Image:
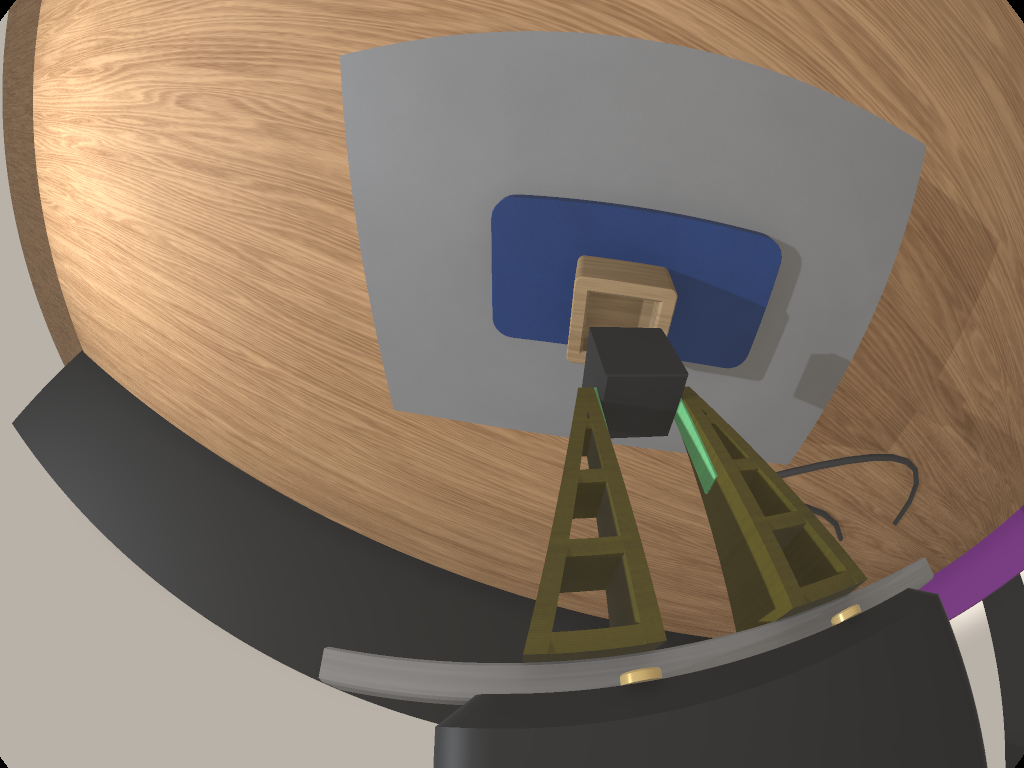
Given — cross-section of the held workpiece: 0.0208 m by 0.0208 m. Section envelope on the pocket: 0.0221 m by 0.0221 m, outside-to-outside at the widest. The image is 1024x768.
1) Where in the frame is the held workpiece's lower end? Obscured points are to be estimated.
[620, 357]

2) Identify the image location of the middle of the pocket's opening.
[619, 328]

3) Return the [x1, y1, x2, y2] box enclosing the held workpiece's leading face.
[583, 327, 659, 385]

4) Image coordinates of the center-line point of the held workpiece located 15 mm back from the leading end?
[633, 390]

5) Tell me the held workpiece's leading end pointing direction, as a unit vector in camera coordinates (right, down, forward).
[-0.01, -0.63, 0.78]

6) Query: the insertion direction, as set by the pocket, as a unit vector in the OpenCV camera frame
[0.20, -0.63, 0.75]

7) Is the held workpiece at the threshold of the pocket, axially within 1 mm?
no

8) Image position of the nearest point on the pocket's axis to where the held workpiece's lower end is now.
[621, 357]

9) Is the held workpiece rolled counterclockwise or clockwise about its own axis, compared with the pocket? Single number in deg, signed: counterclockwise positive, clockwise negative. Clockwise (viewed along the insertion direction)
1

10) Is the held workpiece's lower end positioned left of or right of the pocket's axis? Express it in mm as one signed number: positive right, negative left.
-0.2

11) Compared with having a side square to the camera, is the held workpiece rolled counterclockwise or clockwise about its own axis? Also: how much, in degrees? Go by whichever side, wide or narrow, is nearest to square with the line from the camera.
27° clockwise

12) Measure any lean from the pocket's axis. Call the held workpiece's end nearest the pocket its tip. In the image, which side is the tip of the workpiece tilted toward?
Left

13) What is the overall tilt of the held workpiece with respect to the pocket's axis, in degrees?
12
